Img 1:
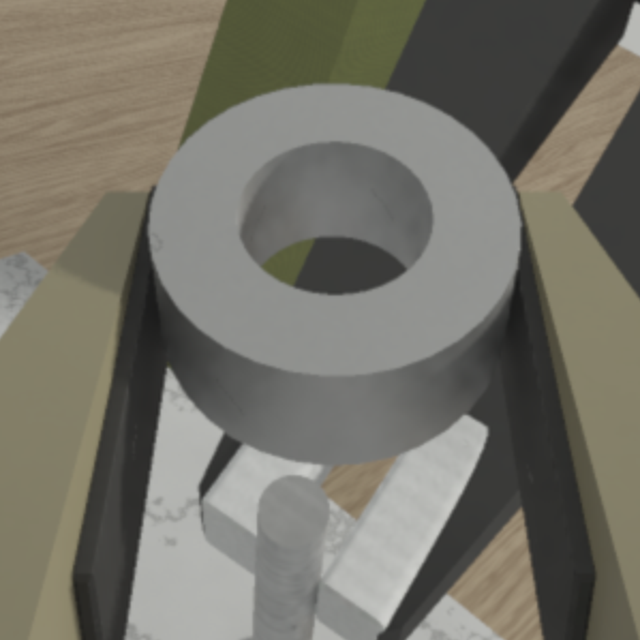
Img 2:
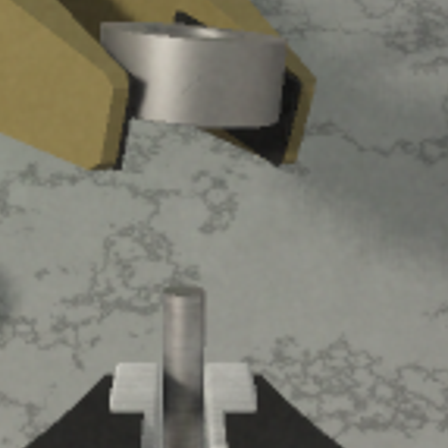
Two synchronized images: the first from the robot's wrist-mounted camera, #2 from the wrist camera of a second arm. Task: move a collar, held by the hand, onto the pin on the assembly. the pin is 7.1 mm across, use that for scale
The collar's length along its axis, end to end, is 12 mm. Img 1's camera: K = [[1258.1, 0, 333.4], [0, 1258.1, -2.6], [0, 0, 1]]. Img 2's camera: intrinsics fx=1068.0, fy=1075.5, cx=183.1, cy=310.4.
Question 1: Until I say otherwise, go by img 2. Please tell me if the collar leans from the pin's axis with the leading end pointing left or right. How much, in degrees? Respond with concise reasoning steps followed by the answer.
Leading end at [187, 111]
10 mm back along its center line: [193, 45]
If it were straight, that would be at [187, 45]
The difference has a component of 5.5 px right
At about 6.53 px/mm, that's 5.5 / 6.53 = 0.8 mm
Its back end leans asin(0.8 / 10) = 5° that way, so its leading end points left
Answer: 5° left
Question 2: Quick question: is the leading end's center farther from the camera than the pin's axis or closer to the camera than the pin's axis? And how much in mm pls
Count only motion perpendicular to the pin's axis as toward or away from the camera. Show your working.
Img 2: leading end at [187, 111], pin at [183, 290]
Img 1: leading end at [333, 308], pin at [293, 510]
Let g be the gap along the axis, d the offset away from img 2's camera, and s the offset to the right in img 2
s ≈ 0.7 mm
In img 2 it looks 27.6 mm out along the axis: 0.96 g + 0.27 d = 27.6
In img 1 it looks 15.8 mm out along the axis: 0.39 g - 0.81 d + 0.45 s = 15.8
Solving: g = 30.1 mm, d = -4.6 mm
Answer: 4.6 mm closer
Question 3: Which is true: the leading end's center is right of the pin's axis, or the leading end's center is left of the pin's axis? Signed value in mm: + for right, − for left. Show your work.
Leading end at [187, 111], pin at [183, 290]
Gap along the axis ≈ 30.0 mm
Pushed straight on, it lands at [187, 298]
Its miss has a component of 3.9 px right
Scale that way ≈ 6.02 px/mm
Offset = 3.9 / 6.02 = 0.6 mm
Answer: 0.6
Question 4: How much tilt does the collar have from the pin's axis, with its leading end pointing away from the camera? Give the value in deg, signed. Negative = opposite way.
2
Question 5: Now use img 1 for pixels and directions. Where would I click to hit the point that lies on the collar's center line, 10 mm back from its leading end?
[334, 231]
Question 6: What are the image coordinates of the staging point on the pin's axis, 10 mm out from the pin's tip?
[298, 464]
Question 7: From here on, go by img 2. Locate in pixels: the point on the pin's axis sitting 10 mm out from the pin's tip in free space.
[183, 231]
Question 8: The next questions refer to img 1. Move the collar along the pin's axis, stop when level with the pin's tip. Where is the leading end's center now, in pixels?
[315, 467]
